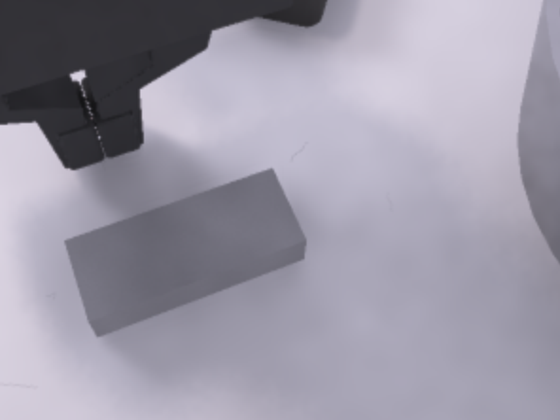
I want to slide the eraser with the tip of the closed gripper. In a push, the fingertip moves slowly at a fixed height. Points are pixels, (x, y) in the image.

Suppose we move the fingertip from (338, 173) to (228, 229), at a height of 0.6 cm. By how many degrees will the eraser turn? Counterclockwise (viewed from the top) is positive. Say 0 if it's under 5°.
0
